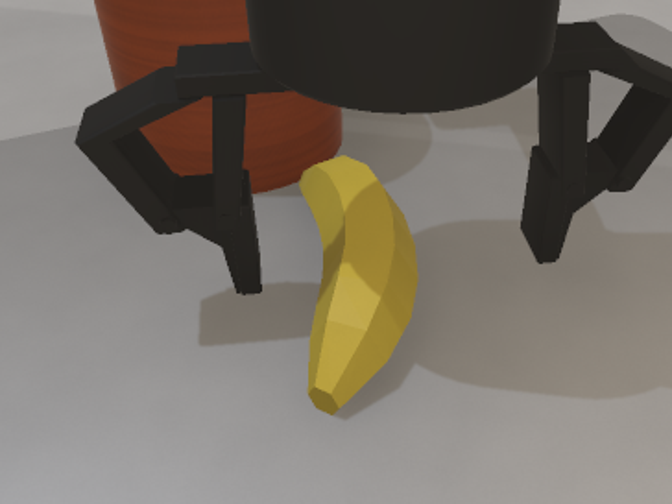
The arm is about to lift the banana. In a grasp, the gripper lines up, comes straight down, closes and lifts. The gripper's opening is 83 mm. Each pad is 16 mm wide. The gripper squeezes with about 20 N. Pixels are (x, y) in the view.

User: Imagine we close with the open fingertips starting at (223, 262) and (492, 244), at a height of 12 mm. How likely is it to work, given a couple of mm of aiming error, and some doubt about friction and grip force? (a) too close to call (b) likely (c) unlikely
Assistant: a
